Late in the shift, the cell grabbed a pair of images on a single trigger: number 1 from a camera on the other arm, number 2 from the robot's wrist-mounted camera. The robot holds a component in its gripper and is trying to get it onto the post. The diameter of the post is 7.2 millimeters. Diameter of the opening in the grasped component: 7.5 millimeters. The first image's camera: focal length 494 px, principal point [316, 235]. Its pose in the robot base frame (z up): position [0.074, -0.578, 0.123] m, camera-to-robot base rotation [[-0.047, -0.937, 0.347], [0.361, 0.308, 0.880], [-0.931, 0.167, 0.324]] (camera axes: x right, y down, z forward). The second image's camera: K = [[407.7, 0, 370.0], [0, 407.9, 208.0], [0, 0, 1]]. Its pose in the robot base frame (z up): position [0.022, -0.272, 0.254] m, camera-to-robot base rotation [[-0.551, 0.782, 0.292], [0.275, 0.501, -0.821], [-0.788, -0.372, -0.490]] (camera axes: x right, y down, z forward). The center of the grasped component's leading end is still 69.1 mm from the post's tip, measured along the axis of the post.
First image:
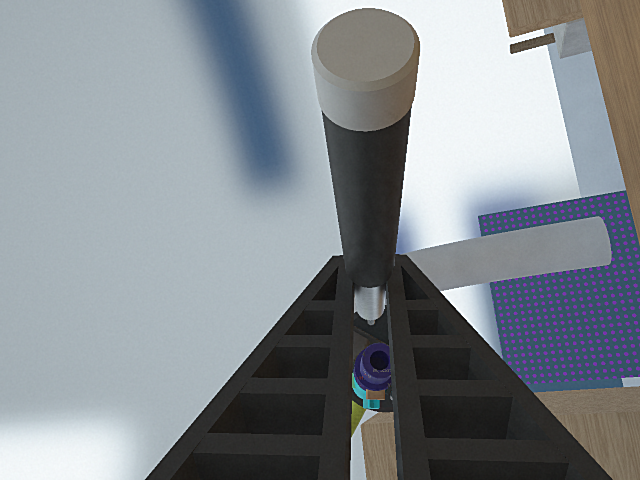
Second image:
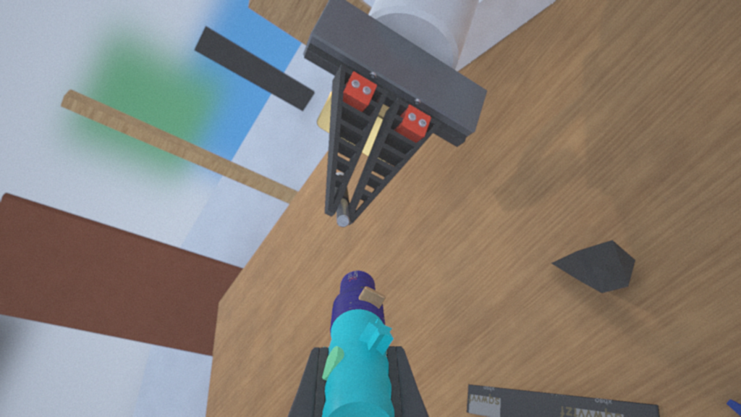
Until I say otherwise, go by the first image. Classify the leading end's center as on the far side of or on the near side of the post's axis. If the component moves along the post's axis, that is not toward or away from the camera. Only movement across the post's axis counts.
near side
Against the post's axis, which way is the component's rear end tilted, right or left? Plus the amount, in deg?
left, 4.0 deg
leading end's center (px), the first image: [379, 360]
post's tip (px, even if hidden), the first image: [370, 307]
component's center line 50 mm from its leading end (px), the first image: [370, 378]
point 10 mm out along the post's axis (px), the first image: [370, 316]
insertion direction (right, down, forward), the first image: [-0.10, -0.40, -0.91]
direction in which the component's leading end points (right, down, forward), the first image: [-0.03, -0.41, -0.91]
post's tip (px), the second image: [343, 221]
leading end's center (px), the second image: [357, 285]
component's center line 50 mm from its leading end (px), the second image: [358, 374]
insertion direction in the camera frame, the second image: [-0.09, -0.33, 0.94]
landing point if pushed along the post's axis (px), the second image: [349, 221]
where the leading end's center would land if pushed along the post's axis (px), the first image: [382, 313]
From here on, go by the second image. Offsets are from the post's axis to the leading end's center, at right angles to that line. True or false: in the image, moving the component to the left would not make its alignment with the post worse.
True
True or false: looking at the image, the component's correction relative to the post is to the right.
False
